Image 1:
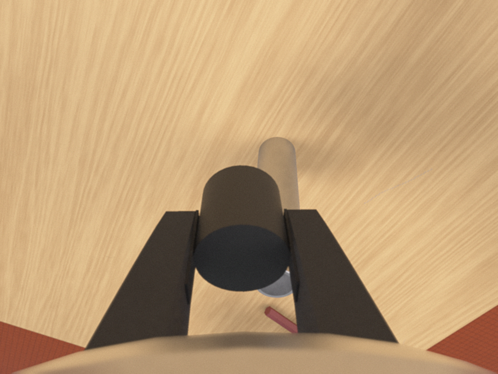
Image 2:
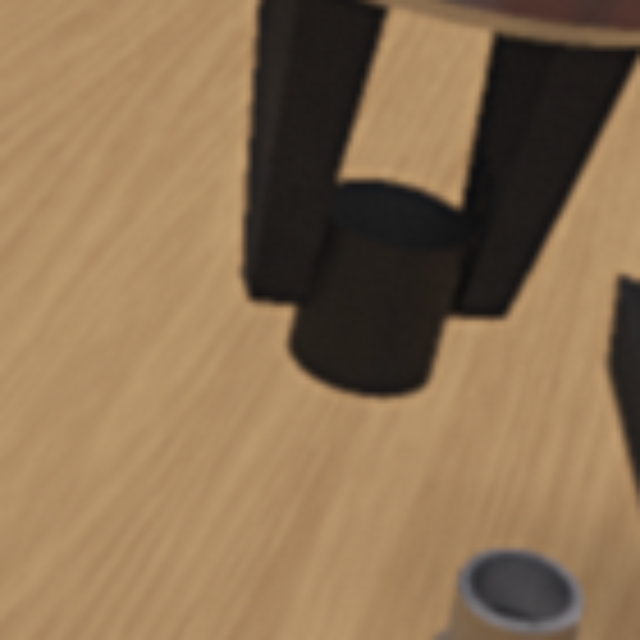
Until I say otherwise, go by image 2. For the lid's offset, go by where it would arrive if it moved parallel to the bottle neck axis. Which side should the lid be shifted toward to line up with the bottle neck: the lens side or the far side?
the lens side
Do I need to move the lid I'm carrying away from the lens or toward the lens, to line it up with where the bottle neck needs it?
I need to move it toward the lens.
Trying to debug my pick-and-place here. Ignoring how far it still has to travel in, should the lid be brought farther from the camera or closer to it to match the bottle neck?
Closer
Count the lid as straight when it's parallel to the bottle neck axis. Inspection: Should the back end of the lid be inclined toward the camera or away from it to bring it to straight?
The back end should be inclined 2.1° toward the camera.
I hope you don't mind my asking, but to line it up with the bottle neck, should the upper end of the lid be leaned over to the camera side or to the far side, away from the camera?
Camera side
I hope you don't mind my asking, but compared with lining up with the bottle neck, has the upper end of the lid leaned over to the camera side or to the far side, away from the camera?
Far side
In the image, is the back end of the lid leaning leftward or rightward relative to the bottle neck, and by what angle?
Rightward, 4.9°
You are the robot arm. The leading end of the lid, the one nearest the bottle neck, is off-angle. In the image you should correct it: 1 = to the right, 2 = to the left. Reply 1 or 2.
1
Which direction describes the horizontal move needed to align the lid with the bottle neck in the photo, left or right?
Right
